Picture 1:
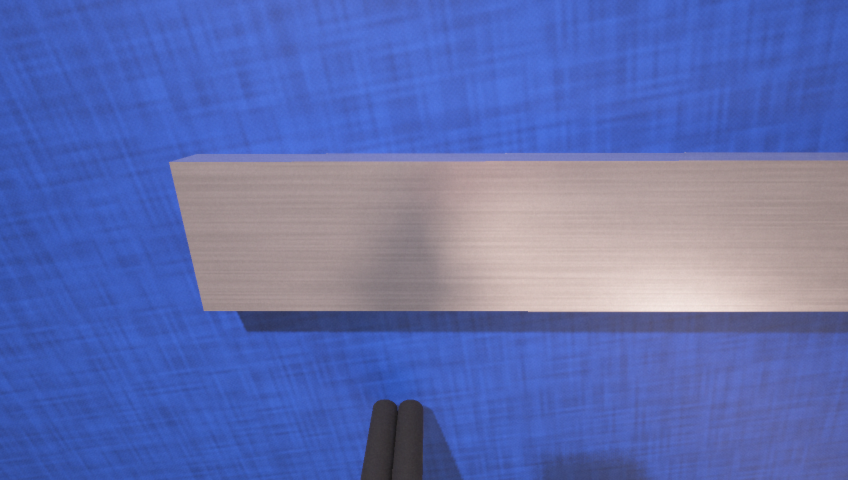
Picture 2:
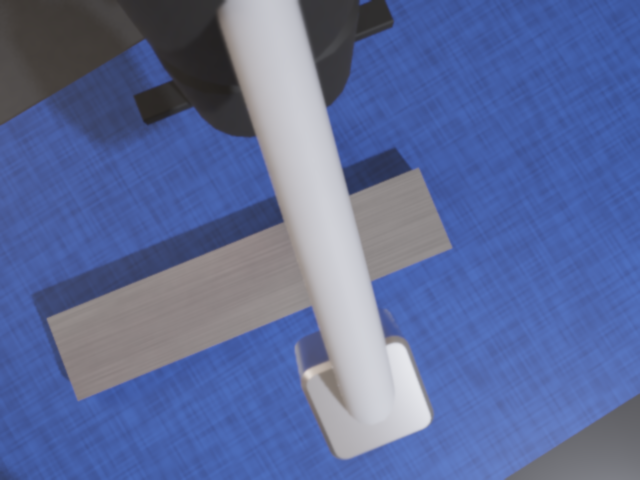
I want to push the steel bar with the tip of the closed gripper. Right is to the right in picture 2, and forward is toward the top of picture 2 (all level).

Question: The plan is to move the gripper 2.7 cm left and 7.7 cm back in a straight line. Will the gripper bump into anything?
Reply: Yes.
